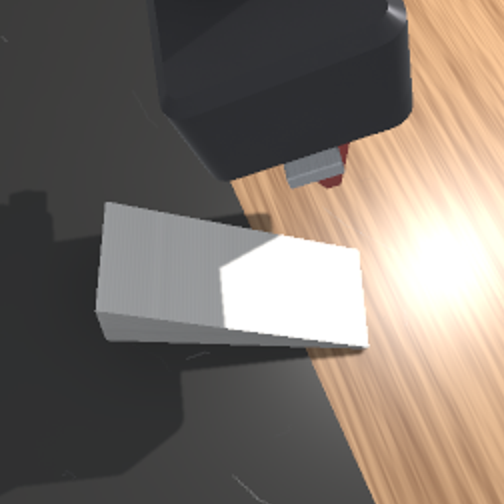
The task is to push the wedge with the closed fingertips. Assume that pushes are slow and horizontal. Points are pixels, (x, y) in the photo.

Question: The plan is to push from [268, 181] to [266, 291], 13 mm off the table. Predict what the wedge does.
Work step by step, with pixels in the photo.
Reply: In the photo, it goes mostly down.
The center of mass is at [201, 282].
The push's line passes right of the center of mass.
Pushing down, right of the center of mass, turns it clockwise.
Answer: It slides, and turns clockwise by about 35° (seen from above).
